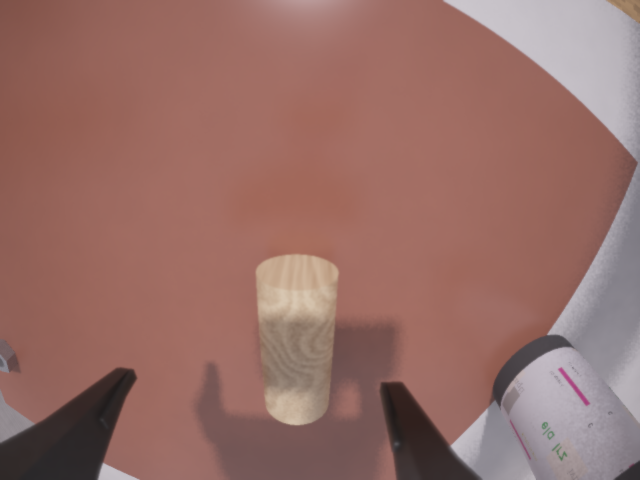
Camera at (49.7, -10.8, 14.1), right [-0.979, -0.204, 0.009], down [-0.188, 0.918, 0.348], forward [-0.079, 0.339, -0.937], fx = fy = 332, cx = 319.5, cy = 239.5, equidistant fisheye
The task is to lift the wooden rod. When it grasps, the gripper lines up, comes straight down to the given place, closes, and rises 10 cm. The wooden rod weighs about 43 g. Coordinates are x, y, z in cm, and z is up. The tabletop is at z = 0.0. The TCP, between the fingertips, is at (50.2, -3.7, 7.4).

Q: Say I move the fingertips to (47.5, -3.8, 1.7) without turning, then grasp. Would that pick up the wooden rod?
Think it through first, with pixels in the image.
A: Open fingertips: (249, 297) and (416, 296)
Their height above the table: 1.7 cm
Way in: clear.
The fingers overlap it by 1.7 cm from their tips.
Width at the pads: 3.4 cm
Once gripped, the pads press on it about 10° from head-on.
Weight: about 43 g
Center of mass: (296, 345), 2.6 cm horizontally from the middle of where it's gripped
The pads can hold that.
Answer: Yes.
